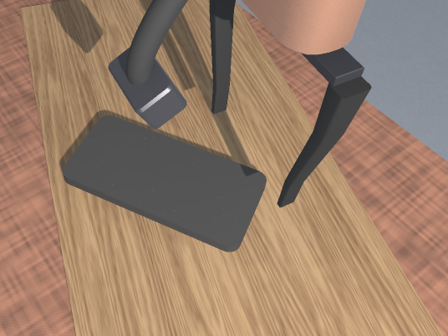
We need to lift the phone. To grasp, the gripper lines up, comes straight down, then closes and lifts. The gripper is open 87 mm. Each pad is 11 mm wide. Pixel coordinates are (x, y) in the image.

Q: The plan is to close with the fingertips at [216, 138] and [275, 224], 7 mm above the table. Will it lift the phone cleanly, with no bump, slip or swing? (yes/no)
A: no
